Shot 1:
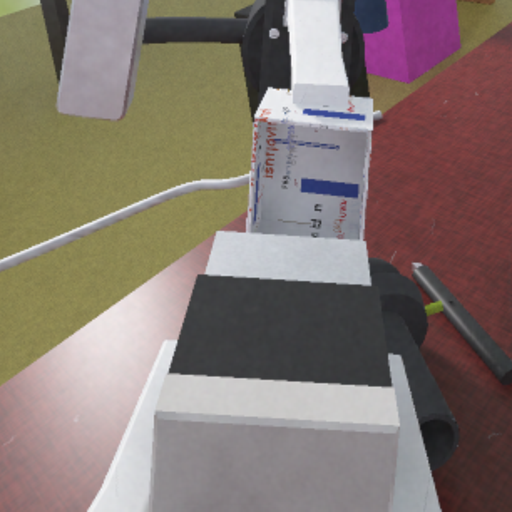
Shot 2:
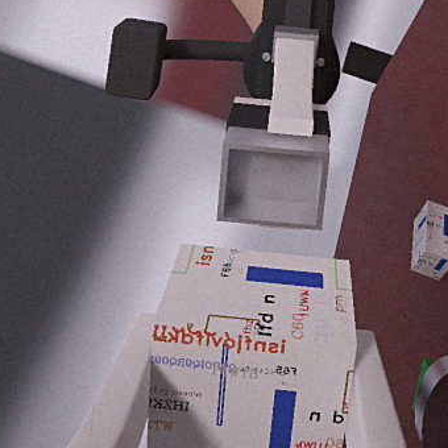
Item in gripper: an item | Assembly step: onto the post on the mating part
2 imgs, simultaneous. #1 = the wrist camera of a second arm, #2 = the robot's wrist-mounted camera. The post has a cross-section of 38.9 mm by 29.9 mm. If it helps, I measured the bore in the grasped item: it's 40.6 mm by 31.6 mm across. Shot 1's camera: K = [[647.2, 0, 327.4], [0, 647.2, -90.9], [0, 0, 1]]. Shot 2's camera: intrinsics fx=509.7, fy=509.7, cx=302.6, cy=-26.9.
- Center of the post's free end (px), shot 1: (284, 328)
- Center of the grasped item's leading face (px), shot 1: (307, 195)
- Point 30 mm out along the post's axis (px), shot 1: (290, 242)
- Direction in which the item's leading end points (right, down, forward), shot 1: [-0.08, 0.07, -0.99]
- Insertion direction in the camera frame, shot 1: [0.01, 0.06, -1.00]
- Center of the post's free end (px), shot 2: (272, 187)
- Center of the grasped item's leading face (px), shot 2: (260, 307)
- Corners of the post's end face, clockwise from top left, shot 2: (223, 143), (330, 153), (321, 230), (216, 221)
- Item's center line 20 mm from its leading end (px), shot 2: (250, 382)
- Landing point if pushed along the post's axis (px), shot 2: (271, 196)
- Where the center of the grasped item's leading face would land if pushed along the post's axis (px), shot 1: (302, 328)

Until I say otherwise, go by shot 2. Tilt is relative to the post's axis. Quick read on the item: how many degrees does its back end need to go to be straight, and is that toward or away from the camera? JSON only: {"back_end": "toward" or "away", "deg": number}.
{"back_end": "toward", "deg": 5}

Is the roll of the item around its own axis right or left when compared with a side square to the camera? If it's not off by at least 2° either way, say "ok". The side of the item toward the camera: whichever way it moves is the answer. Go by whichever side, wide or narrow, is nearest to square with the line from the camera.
ok

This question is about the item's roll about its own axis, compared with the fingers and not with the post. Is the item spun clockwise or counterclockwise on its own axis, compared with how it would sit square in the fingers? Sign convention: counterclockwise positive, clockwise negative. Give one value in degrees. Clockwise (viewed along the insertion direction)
0

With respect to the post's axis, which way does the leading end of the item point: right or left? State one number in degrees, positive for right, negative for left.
1

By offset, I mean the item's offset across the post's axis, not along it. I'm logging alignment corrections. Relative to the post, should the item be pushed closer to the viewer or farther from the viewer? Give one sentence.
It should be pushed closer to the viewer.
